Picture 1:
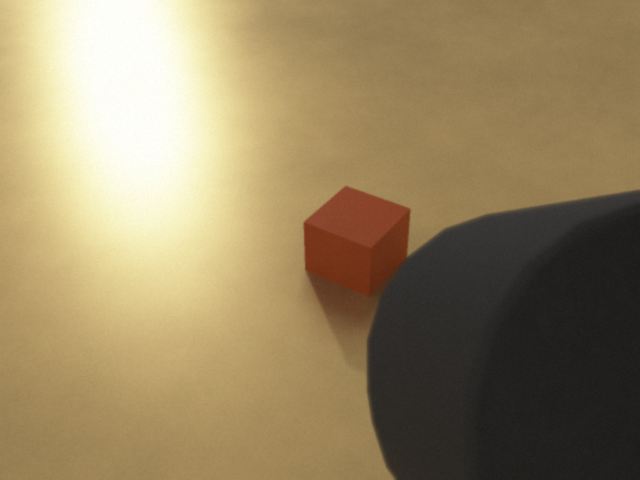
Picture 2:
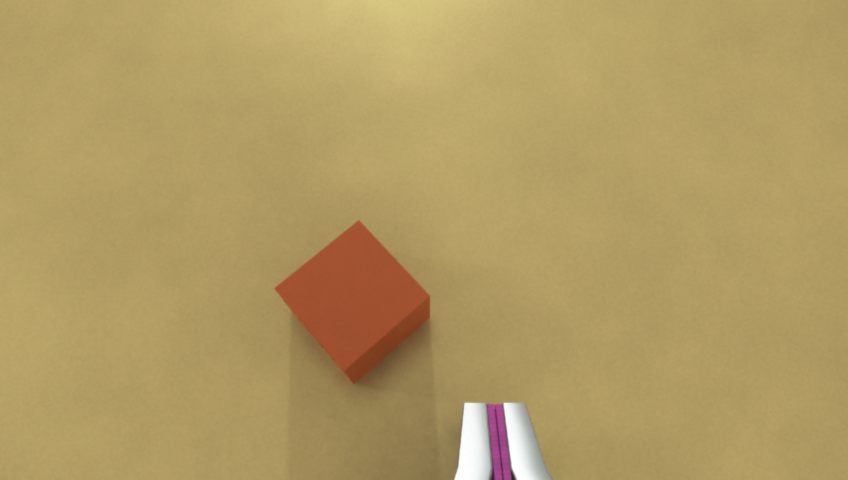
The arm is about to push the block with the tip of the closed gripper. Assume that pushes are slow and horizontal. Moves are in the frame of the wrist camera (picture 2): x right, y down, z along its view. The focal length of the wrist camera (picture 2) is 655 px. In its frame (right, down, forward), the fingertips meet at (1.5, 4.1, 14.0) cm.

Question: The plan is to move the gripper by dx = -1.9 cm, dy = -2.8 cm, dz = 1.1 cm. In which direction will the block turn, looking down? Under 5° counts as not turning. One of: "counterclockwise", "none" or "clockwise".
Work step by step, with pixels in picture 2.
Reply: The push goes from (492, 431) to (405, 296).
In picture 2, it goes mostly up.
The center of mass is at (356, 303).
The push's line passes right of the center of mass.
Pushing up, right of the center of mass, turns it counterclockwise.
Answer: counterclockwise

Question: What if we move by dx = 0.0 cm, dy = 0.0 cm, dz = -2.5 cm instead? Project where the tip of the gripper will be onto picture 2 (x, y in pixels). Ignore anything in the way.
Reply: (507, 472)

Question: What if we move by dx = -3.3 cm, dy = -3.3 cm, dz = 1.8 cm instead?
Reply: (347, 271)

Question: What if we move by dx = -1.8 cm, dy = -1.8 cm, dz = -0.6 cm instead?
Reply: (410, 351)

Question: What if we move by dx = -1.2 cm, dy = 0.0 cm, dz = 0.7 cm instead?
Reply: (437, 421)
